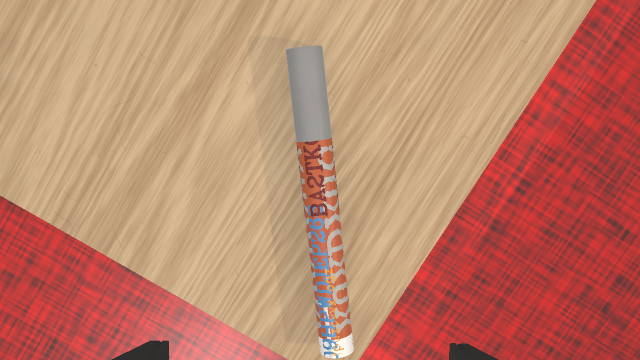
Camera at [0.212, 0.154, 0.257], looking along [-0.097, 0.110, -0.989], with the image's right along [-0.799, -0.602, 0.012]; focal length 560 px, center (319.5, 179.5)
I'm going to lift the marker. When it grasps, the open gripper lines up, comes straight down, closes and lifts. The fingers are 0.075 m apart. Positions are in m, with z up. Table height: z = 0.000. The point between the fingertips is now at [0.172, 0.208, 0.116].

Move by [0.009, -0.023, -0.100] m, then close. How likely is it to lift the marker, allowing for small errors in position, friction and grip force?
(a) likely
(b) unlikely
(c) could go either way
b

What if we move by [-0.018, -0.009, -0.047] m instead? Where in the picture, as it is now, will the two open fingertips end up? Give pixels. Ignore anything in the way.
[261, 299] and [473, 301]

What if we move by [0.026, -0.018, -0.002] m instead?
[129, 239] and [412, 243]

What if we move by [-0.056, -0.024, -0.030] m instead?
[376, 347] and [605, 349]
